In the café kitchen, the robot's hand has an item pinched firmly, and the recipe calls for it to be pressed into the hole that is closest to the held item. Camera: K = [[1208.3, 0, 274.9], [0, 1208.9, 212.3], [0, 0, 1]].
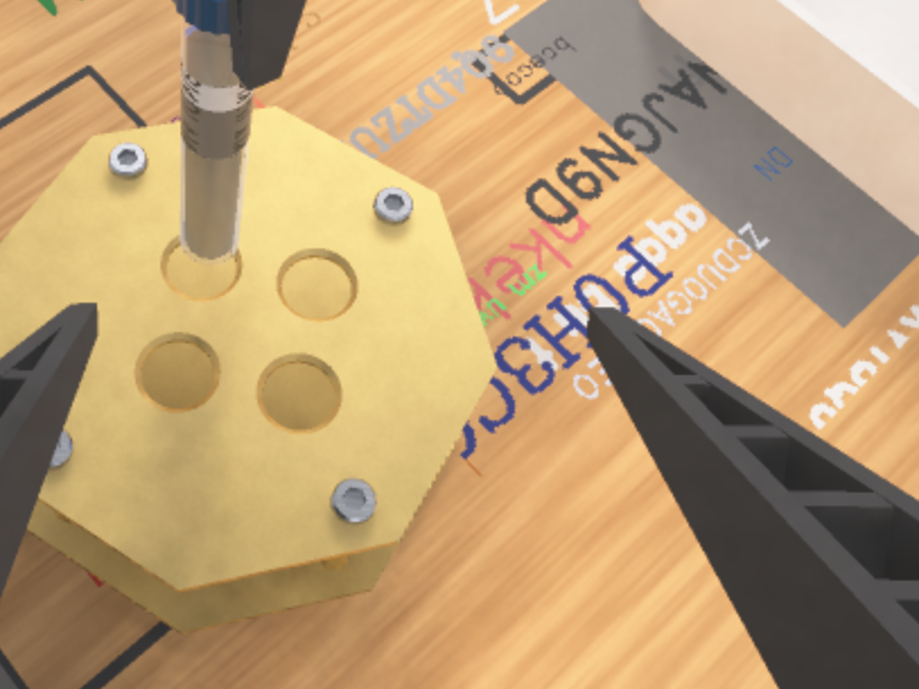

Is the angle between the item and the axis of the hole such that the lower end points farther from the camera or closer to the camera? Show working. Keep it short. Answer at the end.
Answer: Lower end at (209, 241)
50 mm back along its center line: (220, 40)
If it were straight, that would be at (212, 26)
The difference has a component of 13.5 px closer to the camera
At about 7.11 px/mm, that's 13.5 / 7.11 = 1.9 mm
Its top leans asin(1.9 / 50) = 2° that way, so its lower end points farther from the camera
Answer: farther
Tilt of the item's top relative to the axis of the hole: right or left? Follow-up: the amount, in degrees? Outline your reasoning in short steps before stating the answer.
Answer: Lower end at (209, 241)
50 mm back along its center line: (220, 40)
If it were straight, that would be at (212, 26)
The difference has a component of 8.2 px right
At about 9.0 px/mm, that's 8.2 / 9.0 = 0.9 mm
Its top leans asin(0.9 / 50) = 1° that way, so its lower end points left
Answer: 1° right
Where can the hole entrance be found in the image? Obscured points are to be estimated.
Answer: (201, 264)
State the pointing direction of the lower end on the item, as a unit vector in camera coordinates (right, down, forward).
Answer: [-0.07, 0.47, 0.88]
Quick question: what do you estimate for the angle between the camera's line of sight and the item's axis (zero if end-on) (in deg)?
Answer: 27
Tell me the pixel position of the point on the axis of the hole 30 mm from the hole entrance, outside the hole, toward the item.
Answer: (201, 159)
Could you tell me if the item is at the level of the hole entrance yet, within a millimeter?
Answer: no
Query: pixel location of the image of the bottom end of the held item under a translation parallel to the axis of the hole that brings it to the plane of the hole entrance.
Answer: (209, 271)
